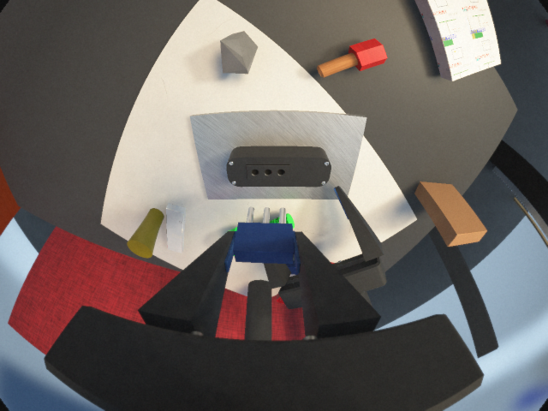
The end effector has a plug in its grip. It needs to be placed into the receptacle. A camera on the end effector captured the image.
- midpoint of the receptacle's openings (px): (268, 172)
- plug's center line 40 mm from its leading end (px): (263, 252)
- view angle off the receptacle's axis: 33 degrees
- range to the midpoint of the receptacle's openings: 19.2 cm
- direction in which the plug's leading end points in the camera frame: [0.03, -0.67, 0.74]
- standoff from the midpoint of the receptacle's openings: 44.2 mm
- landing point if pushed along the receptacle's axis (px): (268, 176)
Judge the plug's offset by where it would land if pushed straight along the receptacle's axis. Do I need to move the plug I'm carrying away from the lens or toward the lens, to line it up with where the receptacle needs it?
I need to move it toward the lens.
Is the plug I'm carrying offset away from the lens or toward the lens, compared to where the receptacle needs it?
It's offset away from the lens.
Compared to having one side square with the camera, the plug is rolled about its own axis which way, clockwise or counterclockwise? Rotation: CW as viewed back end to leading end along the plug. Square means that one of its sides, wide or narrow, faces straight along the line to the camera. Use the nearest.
counterclockwise
